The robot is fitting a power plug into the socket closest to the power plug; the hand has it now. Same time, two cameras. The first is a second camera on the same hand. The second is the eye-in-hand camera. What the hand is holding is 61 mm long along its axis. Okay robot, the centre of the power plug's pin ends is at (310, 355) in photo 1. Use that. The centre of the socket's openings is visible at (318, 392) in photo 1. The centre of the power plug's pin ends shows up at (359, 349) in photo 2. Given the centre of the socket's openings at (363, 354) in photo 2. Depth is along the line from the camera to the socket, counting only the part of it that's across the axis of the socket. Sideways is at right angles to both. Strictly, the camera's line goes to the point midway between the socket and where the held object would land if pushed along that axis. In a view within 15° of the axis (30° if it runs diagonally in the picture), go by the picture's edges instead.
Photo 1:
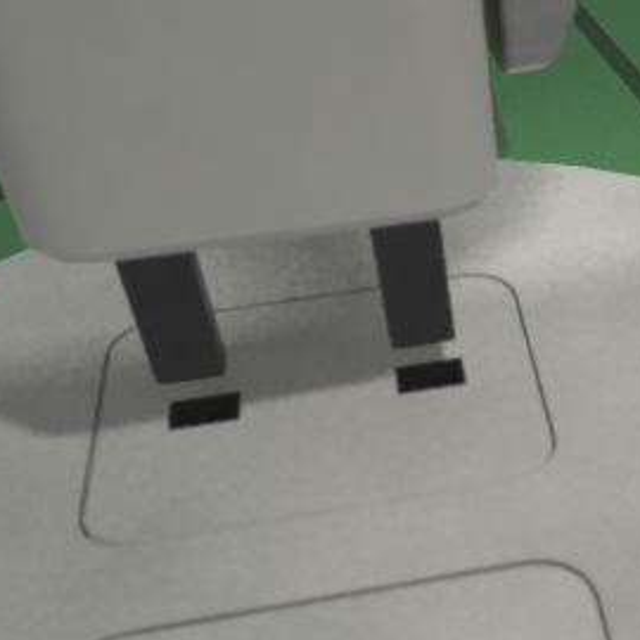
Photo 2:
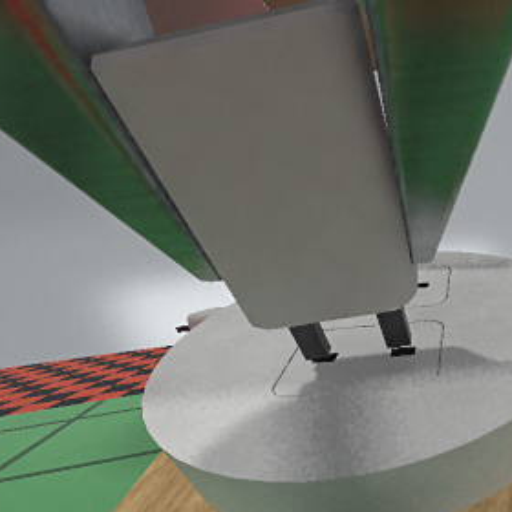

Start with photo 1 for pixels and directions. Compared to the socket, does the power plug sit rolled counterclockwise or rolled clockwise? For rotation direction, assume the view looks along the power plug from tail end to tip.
Counterclockwise
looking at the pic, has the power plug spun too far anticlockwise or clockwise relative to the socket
anticlockwise
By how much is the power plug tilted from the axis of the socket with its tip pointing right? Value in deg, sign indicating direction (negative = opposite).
-3
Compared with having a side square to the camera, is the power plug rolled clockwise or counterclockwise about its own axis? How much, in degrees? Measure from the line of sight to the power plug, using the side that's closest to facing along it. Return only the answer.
3° clockwise
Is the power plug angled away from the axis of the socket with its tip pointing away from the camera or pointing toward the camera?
Toward
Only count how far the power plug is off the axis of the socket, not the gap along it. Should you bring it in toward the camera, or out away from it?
In toward the camera
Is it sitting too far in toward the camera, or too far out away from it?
Too far out away from it
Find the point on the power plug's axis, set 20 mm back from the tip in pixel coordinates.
(260, 147)
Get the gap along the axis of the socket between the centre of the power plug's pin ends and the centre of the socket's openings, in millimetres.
3.0
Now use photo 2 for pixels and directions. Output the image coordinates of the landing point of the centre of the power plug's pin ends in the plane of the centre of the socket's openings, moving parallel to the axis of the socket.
(362, 359)
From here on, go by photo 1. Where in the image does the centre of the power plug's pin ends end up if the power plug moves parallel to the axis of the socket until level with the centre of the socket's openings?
(317, 379)
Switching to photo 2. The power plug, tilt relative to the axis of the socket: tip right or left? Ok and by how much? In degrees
4° right
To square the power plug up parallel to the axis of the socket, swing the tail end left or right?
Right
